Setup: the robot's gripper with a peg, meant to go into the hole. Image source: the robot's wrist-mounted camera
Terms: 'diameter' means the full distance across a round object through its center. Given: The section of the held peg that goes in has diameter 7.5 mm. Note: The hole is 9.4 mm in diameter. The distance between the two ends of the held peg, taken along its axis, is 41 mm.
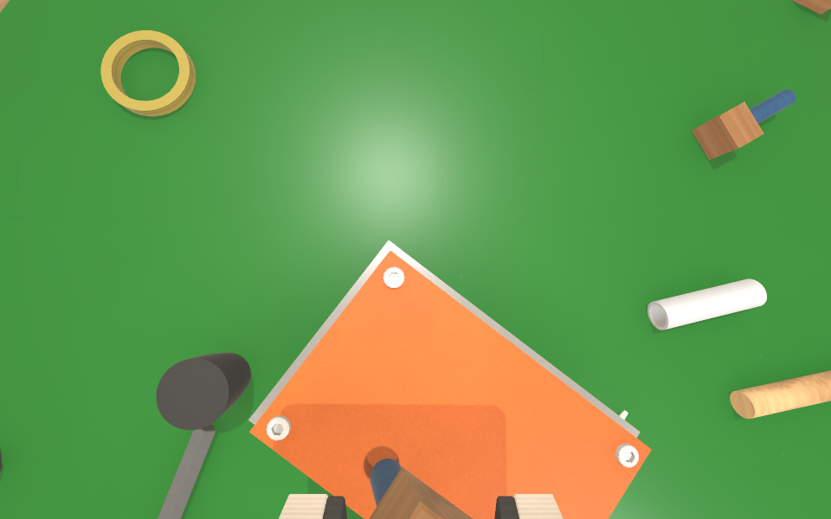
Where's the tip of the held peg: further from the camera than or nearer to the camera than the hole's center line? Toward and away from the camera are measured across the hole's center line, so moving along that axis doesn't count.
nearer
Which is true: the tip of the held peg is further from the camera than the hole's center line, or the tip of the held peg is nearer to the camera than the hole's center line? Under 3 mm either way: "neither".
nearer
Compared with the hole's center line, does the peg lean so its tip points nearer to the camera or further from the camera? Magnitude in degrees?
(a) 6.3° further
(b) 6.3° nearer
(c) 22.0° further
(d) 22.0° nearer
a
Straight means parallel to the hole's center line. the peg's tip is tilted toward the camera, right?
no
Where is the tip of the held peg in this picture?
(386, 476)
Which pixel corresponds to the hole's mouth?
(381, 465)
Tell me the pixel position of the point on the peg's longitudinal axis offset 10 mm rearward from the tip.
(393, 494)
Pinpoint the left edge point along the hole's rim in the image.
(363, 465)
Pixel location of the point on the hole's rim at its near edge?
(382, 447)
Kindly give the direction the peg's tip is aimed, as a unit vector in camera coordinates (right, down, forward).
[-0.23, 0.19, 0.96]
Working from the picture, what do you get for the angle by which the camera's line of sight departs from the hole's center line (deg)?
23.9
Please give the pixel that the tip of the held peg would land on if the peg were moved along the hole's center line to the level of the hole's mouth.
(387, 446)
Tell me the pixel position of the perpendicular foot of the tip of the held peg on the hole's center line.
(379, 499)
